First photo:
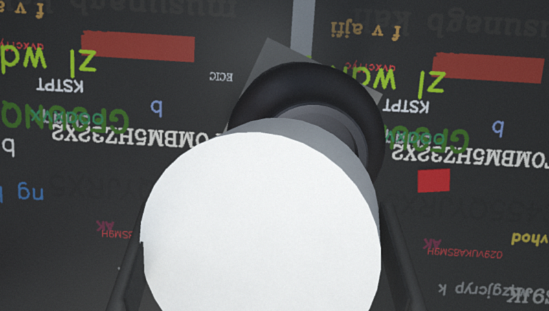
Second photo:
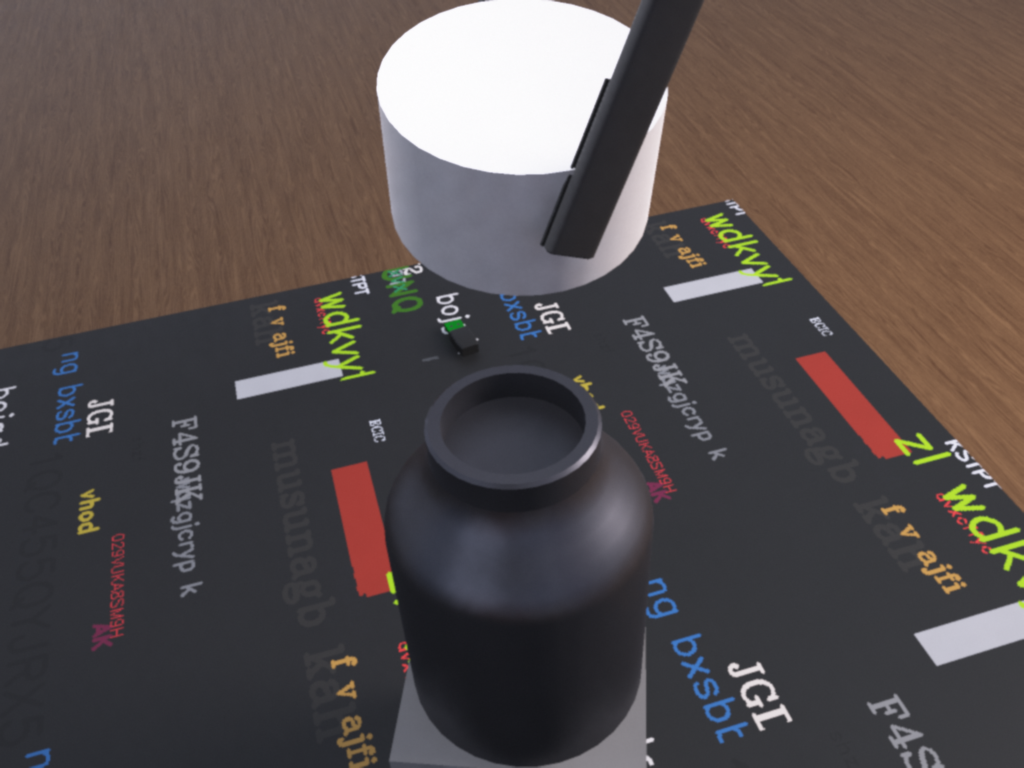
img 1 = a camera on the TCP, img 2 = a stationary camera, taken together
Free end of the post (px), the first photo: (312, 159)
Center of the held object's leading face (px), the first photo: (279, 214)
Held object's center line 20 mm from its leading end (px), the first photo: (265, 237)
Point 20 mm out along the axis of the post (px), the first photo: (316, 169)
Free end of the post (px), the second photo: (512, 420)
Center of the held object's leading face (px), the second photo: (519, 202)
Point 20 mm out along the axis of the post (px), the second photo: (509, 368)
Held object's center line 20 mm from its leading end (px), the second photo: (521, 128)
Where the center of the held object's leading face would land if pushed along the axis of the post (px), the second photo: (531, 458)
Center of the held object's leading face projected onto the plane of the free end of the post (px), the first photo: (276, 158)

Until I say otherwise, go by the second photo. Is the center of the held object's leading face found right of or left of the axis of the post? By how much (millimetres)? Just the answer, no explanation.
Right, 4.7 mm

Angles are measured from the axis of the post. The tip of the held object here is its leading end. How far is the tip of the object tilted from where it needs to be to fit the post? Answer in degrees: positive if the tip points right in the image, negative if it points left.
-3°

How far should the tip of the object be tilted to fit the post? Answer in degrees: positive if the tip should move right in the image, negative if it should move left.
+3°

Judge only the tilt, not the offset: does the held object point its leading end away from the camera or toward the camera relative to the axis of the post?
Away

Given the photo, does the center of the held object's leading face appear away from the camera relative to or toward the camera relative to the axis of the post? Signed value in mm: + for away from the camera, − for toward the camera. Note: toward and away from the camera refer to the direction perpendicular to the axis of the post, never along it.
-15.7

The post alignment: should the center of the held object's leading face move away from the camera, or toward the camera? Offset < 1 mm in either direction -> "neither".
Away
